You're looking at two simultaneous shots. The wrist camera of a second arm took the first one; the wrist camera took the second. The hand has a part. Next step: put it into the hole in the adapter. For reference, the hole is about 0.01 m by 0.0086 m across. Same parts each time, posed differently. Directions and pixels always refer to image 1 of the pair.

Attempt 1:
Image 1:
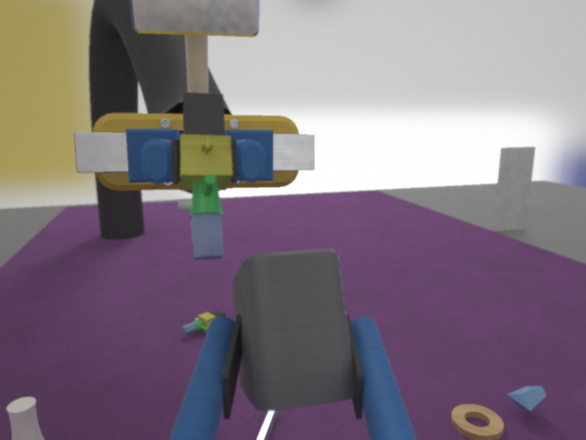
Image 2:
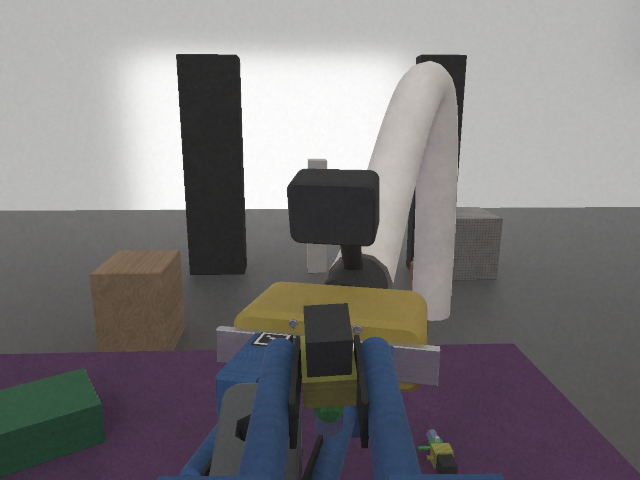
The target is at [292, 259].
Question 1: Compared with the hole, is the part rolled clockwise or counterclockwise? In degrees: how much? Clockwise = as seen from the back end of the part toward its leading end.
counterclockwise, 4 degrees
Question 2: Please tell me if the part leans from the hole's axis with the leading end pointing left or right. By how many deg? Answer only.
left, 2 degrees
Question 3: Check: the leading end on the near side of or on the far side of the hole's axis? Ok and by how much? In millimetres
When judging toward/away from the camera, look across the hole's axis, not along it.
near side, 2.7 mm
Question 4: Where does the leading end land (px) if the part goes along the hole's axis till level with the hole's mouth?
[208, 266]

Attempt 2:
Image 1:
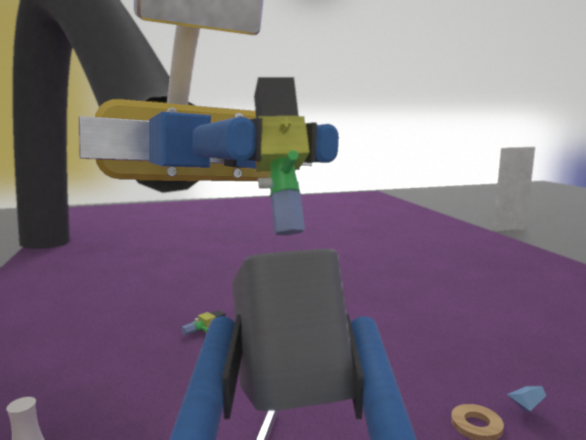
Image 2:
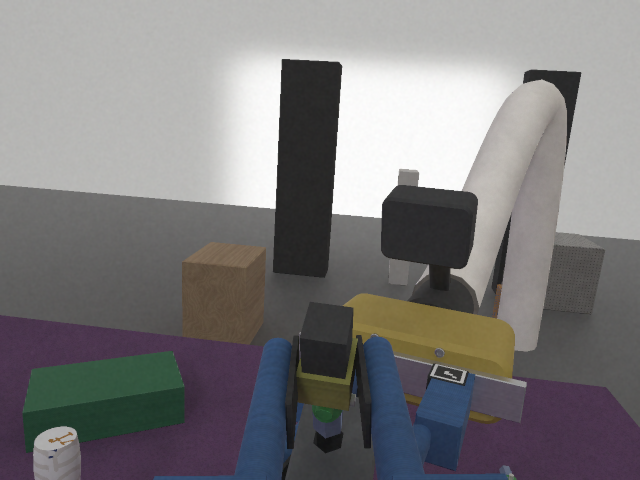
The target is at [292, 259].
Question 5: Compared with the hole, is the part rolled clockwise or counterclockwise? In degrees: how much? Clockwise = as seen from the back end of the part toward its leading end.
0 degrees
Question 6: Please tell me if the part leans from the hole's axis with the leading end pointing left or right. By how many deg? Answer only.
0 degrees
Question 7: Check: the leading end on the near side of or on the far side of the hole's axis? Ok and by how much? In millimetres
0.0 mm
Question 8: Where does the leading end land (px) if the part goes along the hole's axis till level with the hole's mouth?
[292, 259]
